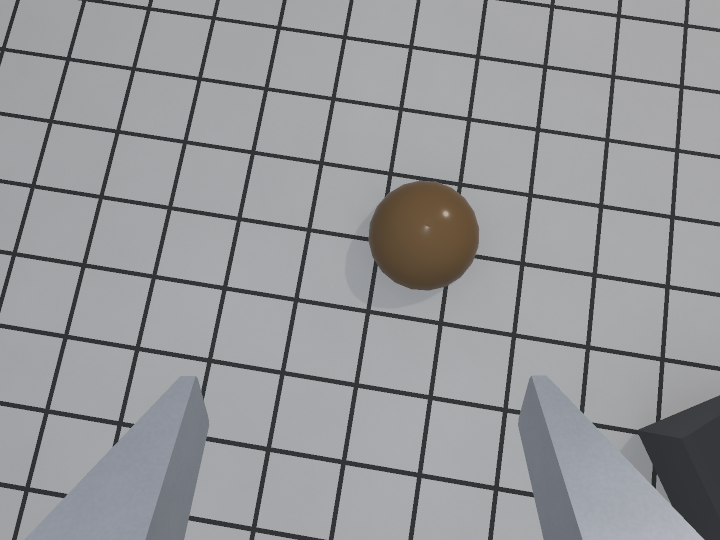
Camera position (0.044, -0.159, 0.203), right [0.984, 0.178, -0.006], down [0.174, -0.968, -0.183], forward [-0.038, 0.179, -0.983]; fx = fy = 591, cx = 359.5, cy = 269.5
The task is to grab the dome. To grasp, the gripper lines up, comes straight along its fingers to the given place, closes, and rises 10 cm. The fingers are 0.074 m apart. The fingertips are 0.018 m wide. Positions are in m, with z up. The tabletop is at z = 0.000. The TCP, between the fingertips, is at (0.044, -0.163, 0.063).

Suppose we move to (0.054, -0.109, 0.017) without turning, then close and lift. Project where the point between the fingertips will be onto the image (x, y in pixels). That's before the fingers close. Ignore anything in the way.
(421, 231)

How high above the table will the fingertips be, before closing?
0.017 m

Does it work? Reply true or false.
false

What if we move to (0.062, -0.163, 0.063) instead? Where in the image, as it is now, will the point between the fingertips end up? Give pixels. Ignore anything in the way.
(439, 413)

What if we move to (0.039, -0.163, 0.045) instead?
(342, 393)

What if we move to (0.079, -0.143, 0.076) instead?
(539, 335)
